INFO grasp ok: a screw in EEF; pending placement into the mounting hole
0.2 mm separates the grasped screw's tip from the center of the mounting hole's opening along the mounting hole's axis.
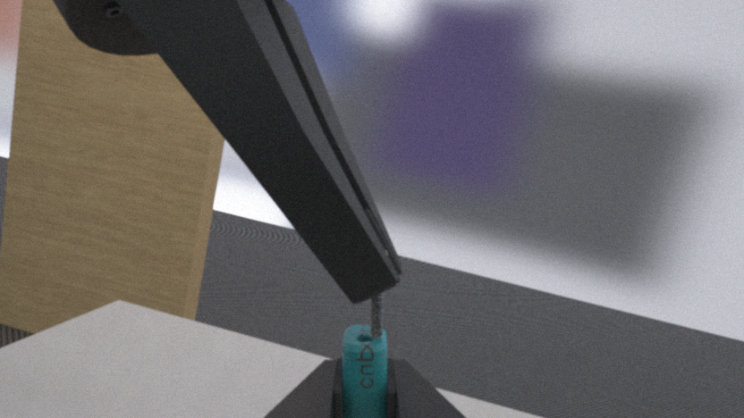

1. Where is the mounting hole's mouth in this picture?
[364, 338]

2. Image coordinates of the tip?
[376, 335]

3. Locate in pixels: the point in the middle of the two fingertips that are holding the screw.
[380, 287]

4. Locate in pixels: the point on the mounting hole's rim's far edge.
[364, 335]

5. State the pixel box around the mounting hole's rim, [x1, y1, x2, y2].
[356, 335, 372, 341]

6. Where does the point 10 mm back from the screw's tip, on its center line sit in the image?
[376, 305]

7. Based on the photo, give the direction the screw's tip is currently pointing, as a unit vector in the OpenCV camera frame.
[0.00, 0.98, 0.21]

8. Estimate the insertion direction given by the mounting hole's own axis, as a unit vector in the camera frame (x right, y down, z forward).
[0.00, 0.98, 0.21]

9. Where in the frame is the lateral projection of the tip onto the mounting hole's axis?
[364, 337]

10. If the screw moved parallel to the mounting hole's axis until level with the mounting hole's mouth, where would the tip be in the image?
[376, 336]
